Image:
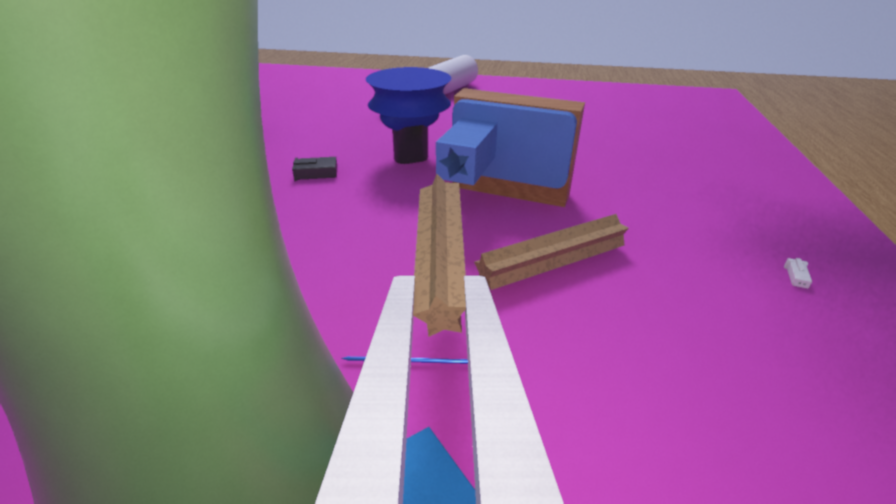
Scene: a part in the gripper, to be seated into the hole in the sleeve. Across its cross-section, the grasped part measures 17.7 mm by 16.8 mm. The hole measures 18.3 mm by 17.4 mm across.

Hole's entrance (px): (454, 163)
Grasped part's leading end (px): (440, 191)
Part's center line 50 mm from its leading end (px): (440, 255)
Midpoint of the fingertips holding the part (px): (439, 283)
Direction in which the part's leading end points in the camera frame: [0.00, -0.57, 0.82]
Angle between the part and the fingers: 0 deg
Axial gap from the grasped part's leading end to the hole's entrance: 45.5 mm
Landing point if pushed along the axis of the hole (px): (472, 154)

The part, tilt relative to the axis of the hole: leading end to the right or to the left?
Left

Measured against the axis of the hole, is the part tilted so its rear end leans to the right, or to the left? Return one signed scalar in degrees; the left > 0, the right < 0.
-22

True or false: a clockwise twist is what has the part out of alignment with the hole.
True

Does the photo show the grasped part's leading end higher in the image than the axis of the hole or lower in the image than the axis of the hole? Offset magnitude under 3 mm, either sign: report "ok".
Higher

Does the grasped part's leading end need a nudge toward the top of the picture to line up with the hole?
No
